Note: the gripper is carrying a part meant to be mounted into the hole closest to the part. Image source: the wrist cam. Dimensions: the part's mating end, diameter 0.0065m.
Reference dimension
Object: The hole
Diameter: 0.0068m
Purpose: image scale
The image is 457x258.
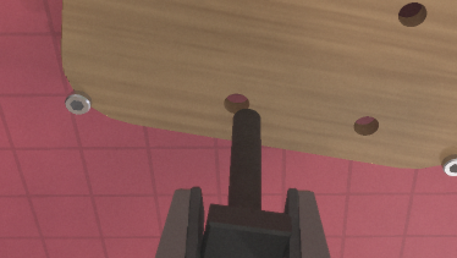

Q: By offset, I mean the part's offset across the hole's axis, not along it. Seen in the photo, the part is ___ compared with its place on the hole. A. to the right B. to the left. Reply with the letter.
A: A

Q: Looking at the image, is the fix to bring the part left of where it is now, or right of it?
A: The fix is to bring it left.

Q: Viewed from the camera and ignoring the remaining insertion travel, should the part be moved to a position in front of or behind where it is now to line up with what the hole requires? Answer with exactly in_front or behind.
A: behind
